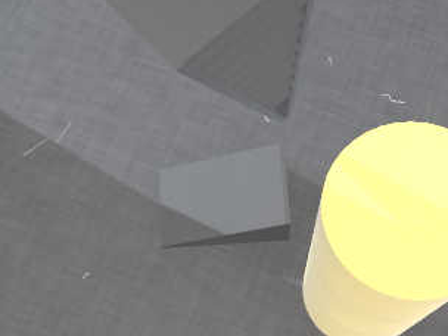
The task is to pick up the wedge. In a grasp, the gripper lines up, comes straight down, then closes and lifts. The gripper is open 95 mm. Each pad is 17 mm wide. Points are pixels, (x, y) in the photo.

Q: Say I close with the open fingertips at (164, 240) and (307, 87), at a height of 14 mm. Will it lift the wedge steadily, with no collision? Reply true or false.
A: false
